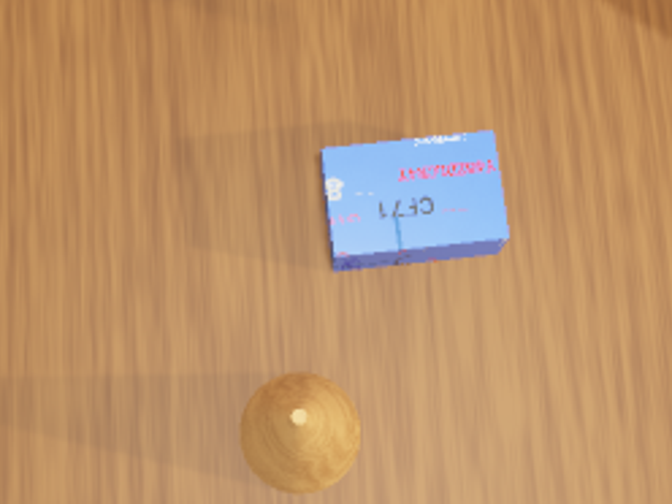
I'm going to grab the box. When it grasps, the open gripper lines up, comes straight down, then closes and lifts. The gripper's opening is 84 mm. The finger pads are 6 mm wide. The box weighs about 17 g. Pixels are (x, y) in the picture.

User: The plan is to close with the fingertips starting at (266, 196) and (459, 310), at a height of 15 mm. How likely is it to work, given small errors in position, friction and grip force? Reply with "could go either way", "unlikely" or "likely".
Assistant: unlikely
